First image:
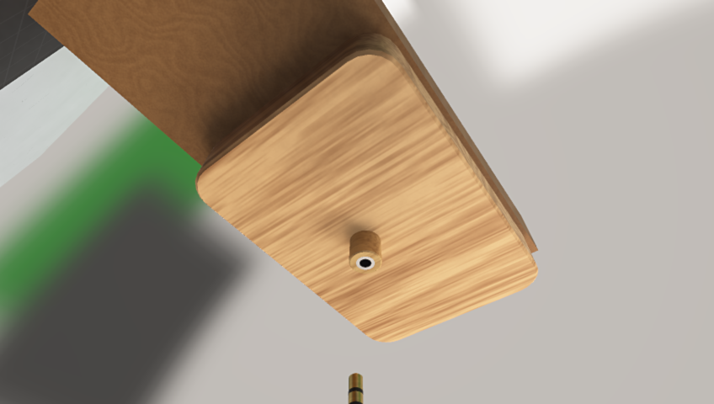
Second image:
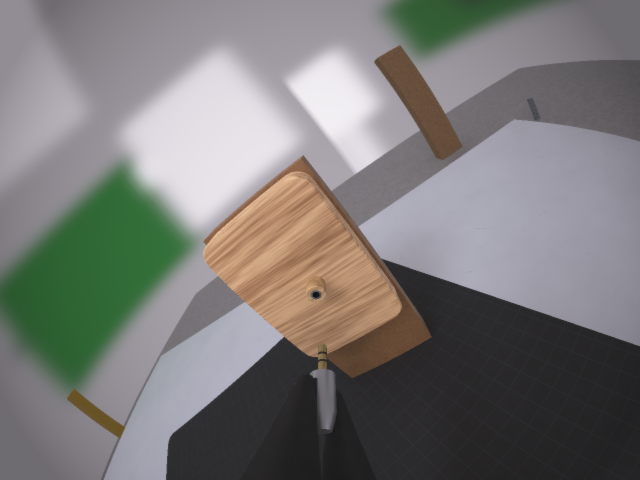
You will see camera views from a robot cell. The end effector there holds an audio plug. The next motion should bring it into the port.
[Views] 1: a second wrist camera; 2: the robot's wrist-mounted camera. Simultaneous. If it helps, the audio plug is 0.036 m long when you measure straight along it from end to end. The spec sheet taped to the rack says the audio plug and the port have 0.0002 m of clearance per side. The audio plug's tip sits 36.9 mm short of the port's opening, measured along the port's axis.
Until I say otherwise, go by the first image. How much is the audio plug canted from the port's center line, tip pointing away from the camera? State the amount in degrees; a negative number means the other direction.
+6.4
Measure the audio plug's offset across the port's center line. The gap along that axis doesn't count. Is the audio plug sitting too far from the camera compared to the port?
Yes
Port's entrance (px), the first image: (365,263)
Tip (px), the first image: (355,376)
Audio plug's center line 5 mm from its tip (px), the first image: (355,394)
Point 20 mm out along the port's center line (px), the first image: (365,315)
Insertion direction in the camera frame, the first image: [0.02, -0.60, 0.80]
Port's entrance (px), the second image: (316,294)
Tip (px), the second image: (322,345)
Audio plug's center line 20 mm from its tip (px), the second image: (322,389)
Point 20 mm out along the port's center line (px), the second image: (316,320)
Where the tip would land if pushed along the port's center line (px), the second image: (320,292)
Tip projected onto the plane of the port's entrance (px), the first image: (358,266)
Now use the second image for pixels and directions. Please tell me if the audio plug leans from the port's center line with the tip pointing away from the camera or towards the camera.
Towards
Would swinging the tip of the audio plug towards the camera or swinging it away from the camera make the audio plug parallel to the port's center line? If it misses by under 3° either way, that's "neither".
Away
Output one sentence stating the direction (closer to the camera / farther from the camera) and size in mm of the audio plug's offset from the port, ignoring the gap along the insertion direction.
The audio plug is 1.5 mm closer to the camera.
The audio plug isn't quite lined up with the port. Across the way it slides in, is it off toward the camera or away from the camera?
toward
